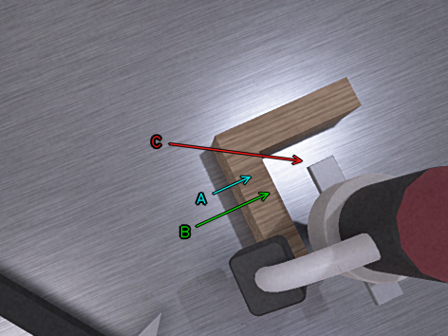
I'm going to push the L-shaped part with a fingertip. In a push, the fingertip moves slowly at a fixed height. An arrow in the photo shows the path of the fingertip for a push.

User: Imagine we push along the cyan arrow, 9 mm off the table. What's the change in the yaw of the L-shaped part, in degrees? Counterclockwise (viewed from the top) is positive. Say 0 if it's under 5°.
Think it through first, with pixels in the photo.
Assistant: The push goes from [213, 193] to [249, 177].
In the photo, it goes mostly right.
The center of mass is at [274, 163].
The push's line passes through the center of mass.
Pushing right, through the center of mass, slides it with almost no turn.
Answer: 0
